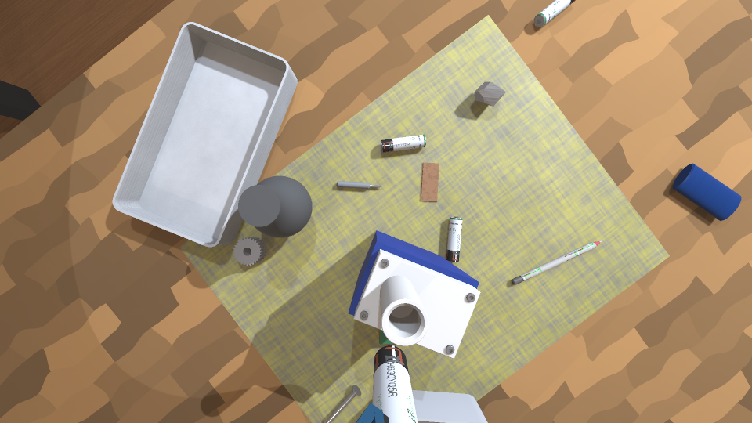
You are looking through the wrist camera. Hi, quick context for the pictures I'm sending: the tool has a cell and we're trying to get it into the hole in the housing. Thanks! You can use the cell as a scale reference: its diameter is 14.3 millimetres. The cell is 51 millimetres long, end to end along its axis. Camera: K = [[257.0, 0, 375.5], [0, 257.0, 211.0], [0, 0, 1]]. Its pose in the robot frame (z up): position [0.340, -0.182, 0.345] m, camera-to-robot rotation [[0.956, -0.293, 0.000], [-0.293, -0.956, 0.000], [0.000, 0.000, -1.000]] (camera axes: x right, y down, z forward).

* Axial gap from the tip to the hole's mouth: 14.0 mm
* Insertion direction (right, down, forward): [0.00, 0.00, 1.00]
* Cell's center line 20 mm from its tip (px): (392, 393)
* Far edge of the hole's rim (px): (407, 339)

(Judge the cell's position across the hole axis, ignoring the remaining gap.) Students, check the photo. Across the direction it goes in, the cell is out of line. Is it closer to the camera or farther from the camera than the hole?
Farther

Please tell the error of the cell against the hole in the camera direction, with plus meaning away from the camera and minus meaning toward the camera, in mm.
+9.2 mm
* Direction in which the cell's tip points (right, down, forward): [0.01, -0.01, 1.00]

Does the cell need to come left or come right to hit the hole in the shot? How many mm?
Right, 9.8 mm
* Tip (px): (390, 361)

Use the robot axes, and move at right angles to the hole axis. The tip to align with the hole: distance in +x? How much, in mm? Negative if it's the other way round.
10.9
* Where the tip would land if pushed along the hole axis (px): (388, 344)
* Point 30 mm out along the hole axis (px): (414, 357)

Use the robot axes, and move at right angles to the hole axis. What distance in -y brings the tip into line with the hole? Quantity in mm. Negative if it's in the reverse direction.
-7.9
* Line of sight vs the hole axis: 24°
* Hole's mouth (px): (405, 322)
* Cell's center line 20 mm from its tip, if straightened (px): (393, 393)
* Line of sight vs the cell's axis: 31°

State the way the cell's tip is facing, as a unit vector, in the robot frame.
[0.01, 0.00, -1.00]

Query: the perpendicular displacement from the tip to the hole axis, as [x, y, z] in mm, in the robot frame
[10.9, 7.9, 0.0]

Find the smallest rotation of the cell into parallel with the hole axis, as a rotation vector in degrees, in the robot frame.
[0, 1, 0]
